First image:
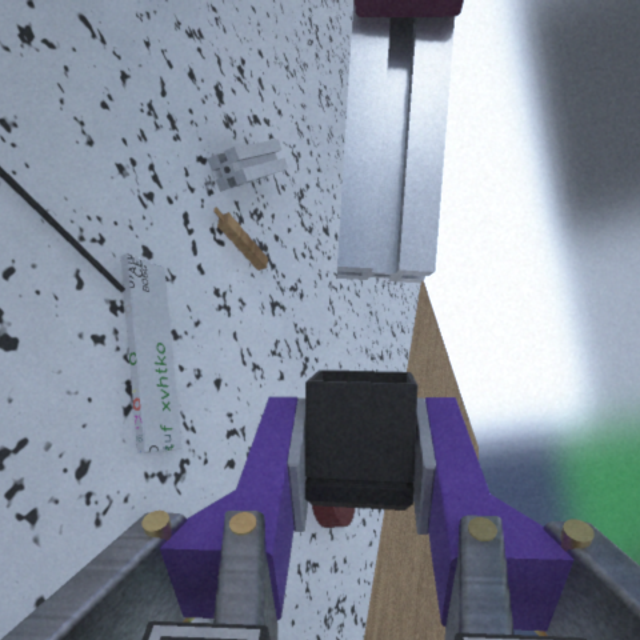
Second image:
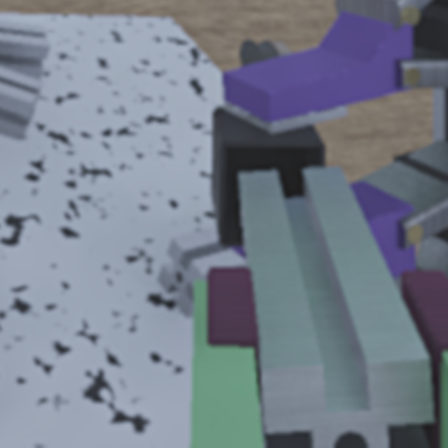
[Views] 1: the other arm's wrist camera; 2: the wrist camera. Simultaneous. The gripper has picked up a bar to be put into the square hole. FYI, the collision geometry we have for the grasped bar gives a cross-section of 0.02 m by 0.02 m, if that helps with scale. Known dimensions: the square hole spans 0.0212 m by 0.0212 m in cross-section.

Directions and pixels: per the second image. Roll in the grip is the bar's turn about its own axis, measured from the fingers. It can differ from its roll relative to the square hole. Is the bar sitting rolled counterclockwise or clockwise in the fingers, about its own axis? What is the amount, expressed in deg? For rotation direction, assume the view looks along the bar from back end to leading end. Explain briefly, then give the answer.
Across its leading end, its midline runs from (242, 224) to (344, 217)
Square in the fingers, that would run from (242, 220) to (344, 222)
So it's rolled about 5° counterclockwise
=> 5° counterclockwise
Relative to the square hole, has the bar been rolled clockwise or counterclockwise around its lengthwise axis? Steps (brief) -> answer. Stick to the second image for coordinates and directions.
Across its leading end, its midline runs from (242, 224) to (344, 217)
Matched to the square hole, that would run from (242, 220) to (344, 222)
So it's rolled about 5° counterclockwise
=> counterclockwise
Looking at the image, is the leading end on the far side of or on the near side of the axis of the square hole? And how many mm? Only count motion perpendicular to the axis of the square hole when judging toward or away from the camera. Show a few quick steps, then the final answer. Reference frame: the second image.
The second image: leading end at (293, 221), square hole at (272, 194)
The first image: leading end at (381, 275), square hole at (362, 376)
Let g be the gap along the axis, d the offset away from the second image's camera, and s the offset to the right in the second image
s ≈ 2.3 mm
In the second image it looks 5.9 mm out along the axis: 0.39 g + 0.92 d - 0.01 s = 5.9
In the first image it looks 22.5 mm out along the axis: 0.99 g - 0.04 d - 0.11 s = 22.5
Solving: g = 22.9 mm, d = -3.2 mm
=> 3.2 mm to the near side
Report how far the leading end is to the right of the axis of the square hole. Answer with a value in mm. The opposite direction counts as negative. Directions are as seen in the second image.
2.3
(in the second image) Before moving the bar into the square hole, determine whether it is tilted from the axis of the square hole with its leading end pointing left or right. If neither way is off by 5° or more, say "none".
none
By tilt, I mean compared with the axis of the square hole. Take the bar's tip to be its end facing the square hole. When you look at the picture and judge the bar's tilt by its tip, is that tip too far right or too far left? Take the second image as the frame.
The tip is too far right.
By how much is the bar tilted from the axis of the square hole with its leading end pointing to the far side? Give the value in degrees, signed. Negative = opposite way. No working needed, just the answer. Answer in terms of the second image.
3
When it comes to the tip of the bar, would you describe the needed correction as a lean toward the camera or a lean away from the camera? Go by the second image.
Toward
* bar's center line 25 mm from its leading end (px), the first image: (389, 159)
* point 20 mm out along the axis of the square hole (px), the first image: (364, 288)
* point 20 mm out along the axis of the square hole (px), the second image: (285, 233)
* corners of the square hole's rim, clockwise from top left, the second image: (225, 146), (320, 146), (319, 241), (224, 242)
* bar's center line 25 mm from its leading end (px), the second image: (307, 277)
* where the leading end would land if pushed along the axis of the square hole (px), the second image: (277, 177)
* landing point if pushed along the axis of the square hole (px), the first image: (379, 377)
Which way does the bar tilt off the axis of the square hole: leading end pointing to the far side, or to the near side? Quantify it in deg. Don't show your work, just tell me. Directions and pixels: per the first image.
3° to the near side
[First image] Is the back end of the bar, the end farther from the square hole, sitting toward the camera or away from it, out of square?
Away from it
